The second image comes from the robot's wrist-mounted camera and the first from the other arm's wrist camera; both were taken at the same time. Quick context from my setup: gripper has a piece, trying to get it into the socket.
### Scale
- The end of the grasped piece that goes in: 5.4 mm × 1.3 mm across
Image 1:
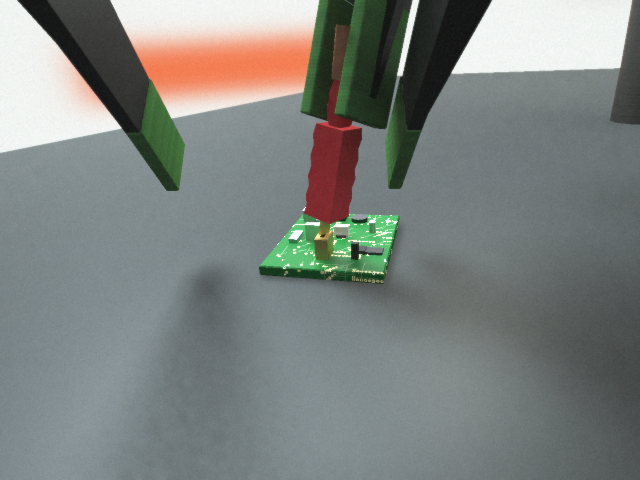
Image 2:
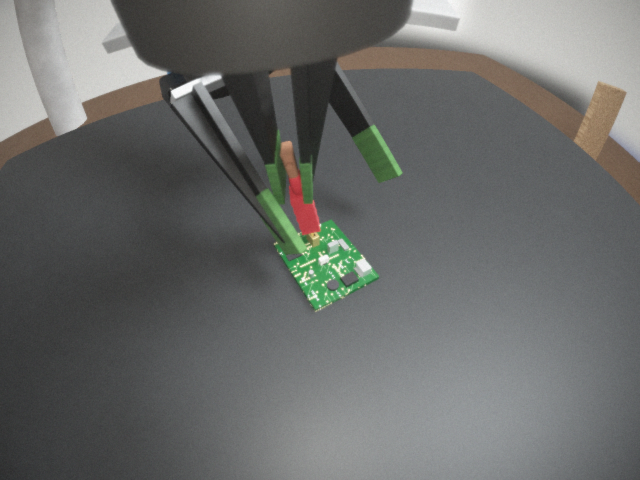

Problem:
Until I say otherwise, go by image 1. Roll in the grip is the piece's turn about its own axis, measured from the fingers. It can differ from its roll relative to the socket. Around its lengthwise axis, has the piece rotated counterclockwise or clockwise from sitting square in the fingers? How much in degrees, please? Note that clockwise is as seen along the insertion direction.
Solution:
Hard to tell from this view: probably between 0 degrees and 35 degrees counterclockwise. A closer look or another angle would help.
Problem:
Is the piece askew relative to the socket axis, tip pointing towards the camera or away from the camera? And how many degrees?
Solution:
away, 3 degrees
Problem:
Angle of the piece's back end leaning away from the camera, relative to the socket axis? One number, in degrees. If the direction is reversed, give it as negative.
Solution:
-3
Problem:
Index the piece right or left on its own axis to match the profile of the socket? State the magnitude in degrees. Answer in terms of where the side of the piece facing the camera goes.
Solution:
Unclear from this view: probably between 7 degrees left and 28 degrees right. I'd look again from closer, or from another side.
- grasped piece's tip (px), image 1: (323, 233)
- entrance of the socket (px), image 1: (323, 234)
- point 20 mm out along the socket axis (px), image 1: (320, 185)
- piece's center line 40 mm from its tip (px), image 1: (338, 131)
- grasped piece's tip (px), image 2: (312, 232)
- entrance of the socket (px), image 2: (312, 233)
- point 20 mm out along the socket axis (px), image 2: (311, 212)
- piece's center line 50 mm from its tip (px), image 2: (296, 181)
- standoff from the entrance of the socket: 0.5 mm
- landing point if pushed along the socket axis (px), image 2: (312, 233)
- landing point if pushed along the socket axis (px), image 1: (323, 234)
